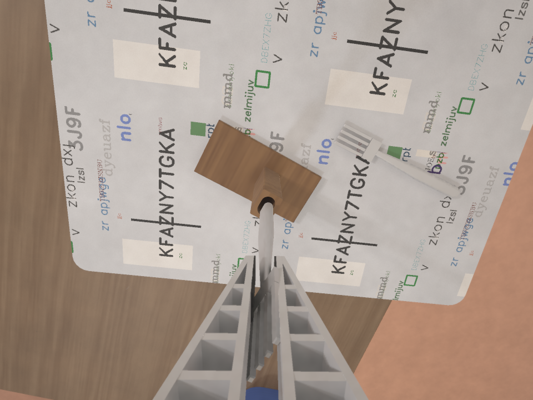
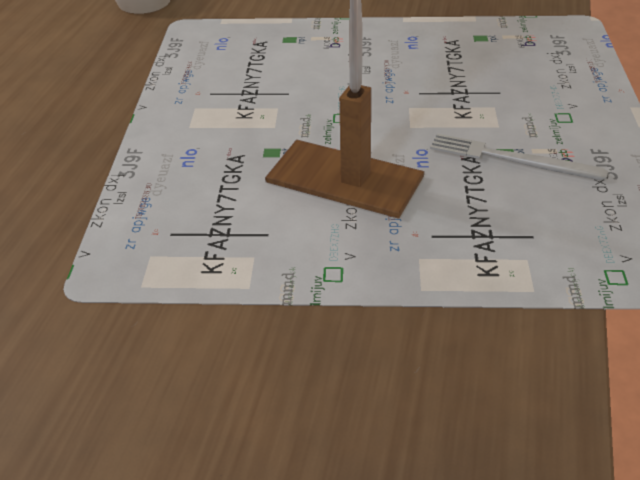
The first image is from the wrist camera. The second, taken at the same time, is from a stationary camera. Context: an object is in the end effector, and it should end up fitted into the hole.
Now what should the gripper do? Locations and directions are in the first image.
It's lined up and straight, so push it straight in.
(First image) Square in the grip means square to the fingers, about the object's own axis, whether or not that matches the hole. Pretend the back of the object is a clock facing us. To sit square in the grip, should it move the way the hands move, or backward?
It should move backward, 28°.
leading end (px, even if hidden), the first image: x=266, y=207
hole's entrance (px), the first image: x=266, y=206
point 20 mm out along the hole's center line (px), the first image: x=266, y=217
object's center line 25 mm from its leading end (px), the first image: x=266, y=222
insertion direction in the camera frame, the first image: [-0.01, -0.34, 0.94]
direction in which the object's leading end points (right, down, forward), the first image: [-0.01, -0.34, 0.94]
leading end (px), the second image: x=355, y=89
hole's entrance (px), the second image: x=355, y=92
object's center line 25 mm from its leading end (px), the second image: x=355, y=55
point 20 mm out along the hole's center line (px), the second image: x=355, y=65
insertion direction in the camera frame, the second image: [0.03, 0.73, 0.68]
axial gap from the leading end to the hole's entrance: 2.2 mm
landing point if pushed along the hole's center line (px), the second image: x=355, y=92
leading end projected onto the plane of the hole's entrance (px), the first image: x=266, y=206
